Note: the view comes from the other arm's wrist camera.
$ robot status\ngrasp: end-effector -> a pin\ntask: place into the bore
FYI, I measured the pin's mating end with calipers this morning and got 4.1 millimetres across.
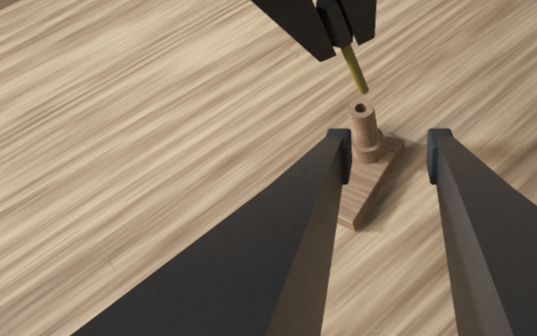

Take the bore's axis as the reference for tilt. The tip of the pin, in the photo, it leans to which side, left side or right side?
right

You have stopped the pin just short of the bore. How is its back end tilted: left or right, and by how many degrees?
Left, 9°

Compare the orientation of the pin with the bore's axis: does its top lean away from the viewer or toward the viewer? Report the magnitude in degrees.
0 deg

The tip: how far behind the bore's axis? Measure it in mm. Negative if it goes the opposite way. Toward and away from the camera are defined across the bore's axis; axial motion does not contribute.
2.3

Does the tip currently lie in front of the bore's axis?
no

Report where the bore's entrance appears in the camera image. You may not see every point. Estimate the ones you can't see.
(361, 107)

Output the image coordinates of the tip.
(363, 90)

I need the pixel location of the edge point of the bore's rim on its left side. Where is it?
(355, 108)

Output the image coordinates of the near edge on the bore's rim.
(361, 112)

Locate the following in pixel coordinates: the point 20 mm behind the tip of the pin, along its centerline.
(349, 55)

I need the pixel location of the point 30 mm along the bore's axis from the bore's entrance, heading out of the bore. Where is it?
(350, 54)

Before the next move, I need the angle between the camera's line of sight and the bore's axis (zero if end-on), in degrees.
41

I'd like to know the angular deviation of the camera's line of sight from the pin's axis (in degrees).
43

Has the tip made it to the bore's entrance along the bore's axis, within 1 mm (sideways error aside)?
no

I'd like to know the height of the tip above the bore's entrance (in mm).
7.4

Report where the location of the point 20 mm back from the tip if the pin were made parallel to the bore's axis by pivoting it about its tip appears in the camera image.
(357, 54)

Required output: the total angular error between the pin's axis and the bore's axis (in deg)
9
